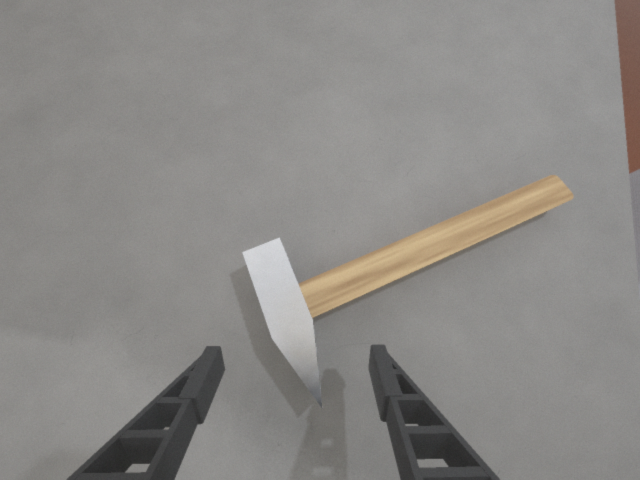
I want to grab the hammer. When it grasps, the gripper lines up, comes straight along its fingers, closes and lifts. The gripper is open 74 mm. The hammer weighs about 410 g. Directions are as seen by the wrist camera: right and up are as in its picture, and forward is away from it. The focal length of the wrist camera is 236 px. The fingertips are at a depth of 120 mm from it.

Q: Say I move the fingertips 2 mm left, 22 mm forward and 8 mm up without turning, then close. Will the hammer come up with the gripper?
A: Yes.

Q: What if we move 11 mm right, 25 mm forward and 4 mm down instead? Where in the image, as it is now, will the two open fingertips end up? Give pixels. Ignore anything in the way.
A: [258, 344] and [378, 343]

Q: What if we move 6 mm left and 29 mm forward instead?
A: [232, 335] and [350, 334]

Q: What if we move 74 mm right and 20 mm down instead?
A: [369, 397] and [513, 395]

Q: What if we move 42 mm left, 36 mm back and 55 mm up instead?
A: [61, 253] and [272, 252]

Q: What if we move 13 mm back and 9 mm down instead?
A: [211, 393] and [375, 391]

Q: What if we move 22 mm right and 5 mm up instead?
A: [267, 348] and [412, 347]

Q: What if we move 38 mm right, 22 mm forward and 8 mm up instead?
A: [302, 326] and [425, 325]
